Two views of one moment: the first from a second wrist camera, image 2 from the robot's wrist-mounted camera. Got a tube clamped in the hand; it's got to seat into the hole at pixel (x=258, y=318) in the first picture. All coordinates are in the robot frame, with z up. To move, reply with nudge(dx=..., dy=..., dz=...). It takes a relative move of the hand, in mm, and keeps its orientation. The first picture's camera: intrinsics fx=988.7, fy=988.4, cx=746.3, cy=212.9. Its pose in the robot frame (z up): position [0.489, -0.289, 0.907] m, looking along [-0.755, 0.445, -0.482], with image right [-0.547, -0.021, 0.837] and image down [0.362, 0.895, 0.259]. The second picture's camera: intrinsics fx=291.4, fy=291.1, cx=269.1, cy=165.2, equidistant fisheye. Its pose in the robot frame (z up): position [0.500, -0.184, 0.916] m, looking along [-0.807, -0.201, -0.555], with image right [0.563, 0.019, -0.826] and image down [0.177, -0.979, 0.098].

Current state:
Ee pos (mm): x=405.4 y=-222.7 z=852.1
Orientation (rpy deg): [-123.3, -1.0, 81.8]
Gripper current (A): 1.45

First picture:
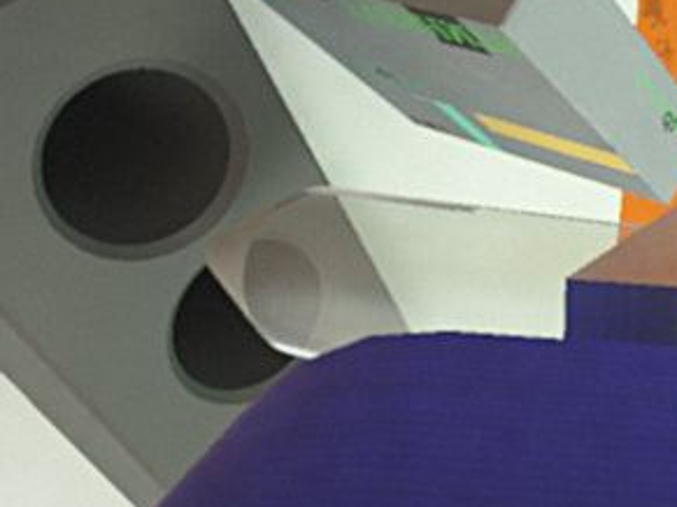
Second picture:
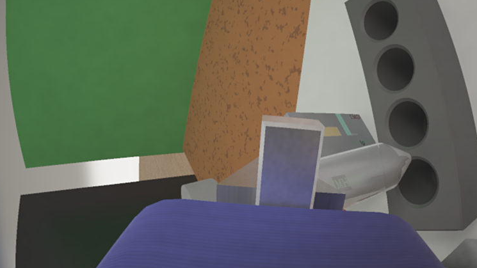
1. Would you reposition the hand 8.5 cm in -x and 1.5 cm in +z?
nudge(dx=-85.0, dy=0.0, dz=15.0)
